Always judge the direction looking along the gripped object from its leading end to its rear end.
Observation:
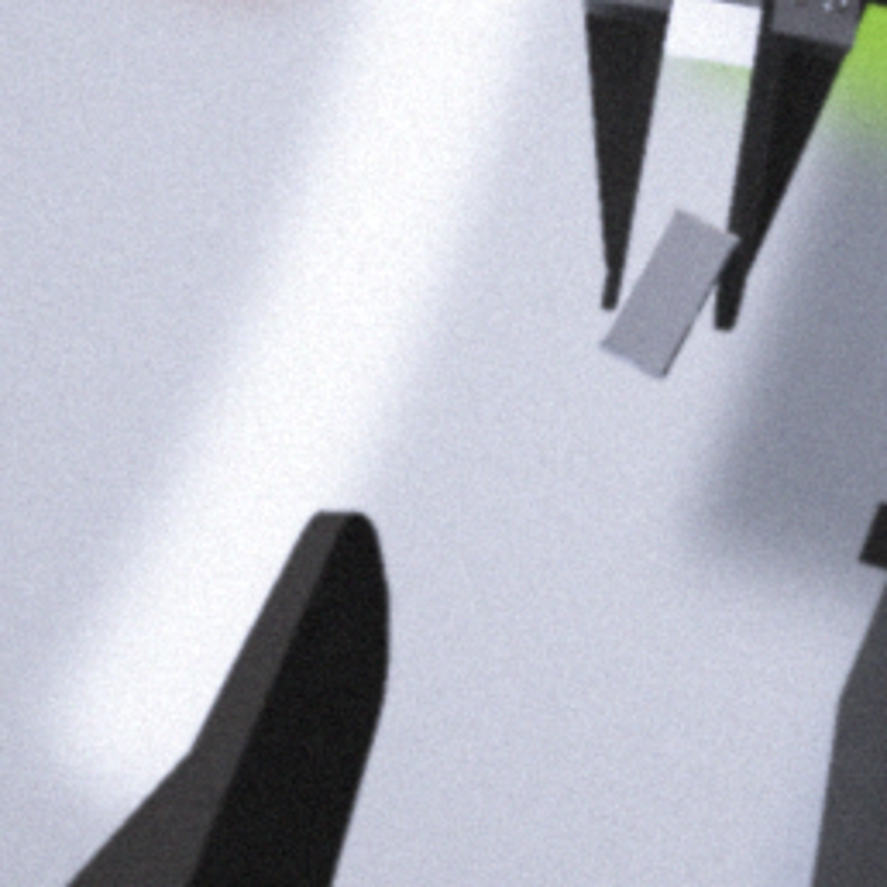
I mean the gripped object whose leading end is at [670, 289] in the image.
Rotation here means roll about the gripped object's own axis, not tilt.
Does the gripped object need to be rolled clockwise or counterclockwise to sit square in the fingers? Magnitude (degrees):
19° counterclockwise

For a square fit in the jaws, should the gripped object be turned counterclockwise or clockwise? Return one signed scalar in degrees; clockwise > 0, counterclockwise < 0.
-19
